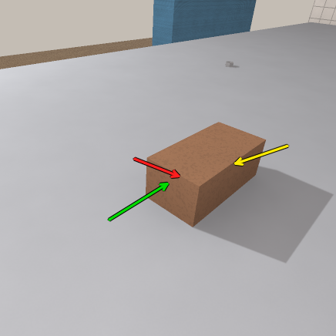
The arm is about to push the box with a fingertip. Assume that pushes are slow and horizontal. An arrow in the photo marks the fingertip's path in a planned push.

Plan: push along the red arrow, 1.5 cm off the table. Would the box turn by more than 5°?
Yes.
